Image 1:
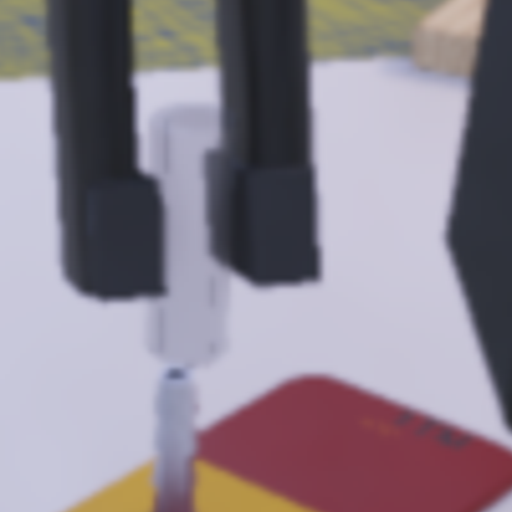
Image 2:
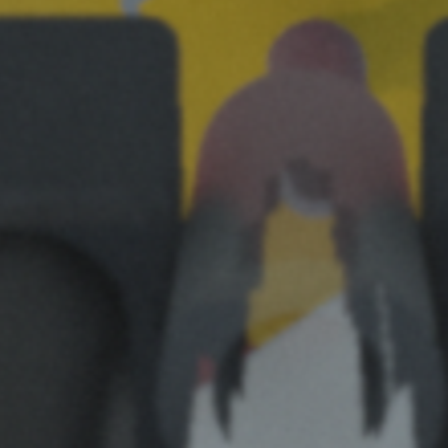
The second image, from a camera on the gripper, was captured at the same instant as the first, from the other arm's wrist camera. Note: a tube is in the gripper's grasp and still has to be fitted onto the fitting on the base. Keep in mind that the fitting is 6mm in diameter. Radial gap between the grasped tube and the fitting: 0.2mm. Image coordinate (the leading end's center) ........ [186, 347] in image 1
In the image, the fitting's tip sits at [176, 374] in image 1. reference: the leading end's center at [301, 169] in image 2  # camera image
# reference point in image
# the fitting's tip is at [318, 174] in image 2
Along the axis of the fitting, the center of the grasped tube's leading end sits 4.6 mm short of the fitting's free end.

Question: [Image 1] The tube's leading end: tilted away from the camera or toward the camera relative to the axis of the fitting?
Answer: Away
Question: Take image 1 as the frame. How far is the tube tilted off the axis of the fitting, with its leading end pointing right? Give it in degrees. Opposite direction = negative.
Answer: -1
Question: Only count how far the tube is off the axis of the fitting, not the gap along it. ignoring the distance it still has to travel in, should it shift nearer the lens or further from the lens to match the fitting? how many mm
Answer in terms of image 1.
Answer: further from the lens, 1.4 mm
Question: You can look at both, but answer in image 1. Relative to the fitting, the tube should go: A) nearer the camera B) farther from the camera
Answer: B
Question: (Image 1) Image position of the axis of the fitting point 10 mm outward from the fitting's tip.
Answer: [177, 304]
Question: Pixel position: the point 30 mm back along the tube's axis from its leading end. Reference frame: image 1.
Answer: [193, 132]
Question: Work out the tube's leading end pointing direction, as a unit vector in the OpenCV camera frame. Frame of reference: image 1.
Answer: [0.02, 0.92, 0.39]
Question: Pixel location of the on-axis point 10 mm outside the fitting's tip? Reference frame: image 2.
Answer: [320, 238]
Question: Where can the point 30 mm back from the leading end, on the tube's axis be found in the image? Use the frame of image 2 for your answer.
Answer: [300, 379]
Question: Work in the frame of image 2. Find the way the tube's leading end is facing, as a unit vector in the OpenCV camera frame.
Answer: [0.00, -0.29, 0.96]
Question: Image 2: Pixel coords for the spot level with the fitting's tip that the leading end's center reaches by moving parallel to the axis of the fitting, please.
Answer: [301, 142]
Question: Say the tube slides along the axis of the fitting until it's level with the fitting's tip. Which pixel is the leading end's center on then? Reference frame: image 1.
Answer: [186, 380]
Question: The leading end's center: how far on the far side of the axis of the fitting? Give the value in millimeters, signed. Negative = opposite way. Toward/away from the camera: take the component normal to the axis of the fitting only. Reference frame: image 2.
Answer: -1.7
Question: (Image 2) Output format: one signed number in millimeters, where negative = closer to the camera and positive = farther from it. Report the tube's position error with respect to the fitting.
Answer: -1.7
